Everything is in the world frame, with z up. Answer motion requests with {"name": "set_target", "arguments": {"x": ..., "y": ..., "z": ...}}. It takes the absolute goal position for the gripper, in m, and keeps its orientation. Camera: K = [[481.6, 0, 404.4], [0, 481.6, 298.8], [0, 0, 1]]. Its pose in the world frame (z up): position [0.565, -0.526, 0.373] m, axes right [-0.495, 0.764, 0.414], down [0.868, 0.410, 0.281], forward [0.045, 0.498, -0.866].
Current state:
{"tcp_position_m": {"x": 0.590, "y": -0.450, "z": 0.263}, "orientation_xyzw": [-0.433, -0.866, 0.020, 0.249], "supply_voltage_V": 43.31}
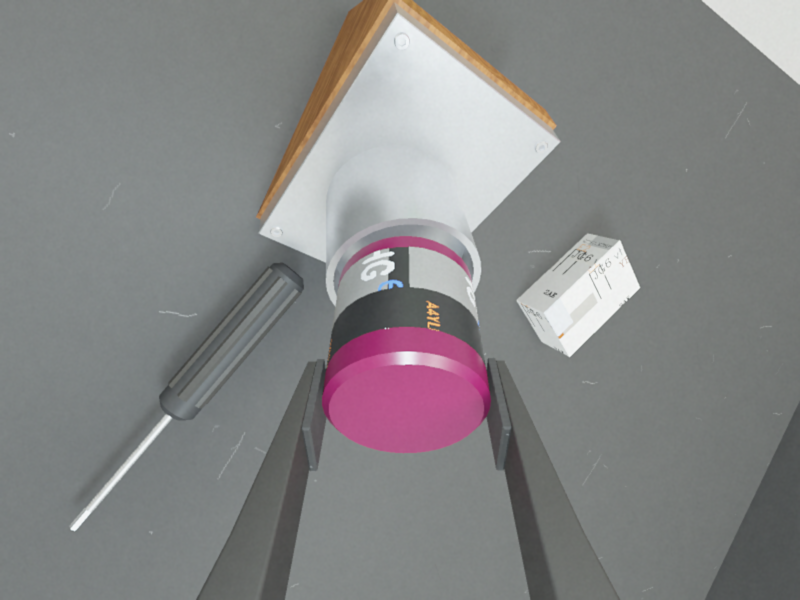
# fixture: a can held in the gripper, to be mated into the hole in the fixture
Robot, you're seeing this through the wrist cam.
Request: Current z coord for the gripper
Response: 0.263
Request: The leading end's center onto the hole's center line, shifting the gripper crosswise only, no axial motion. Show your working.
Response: Now at {"x": 0.590, "y": -0.450, "z": 0.263}
Move by {"x": 0.001, "y": 0.001, "z": -0.001}
x: 0.590 + 0.001 = 0.591
y: -0.450 + 0.001 = -0.449
z: 0.263 - 0.001 = 0.262
So: {"name": "set_target", "arguments": {"x": 0.591, "y": -0.449, "z": 0.262}}
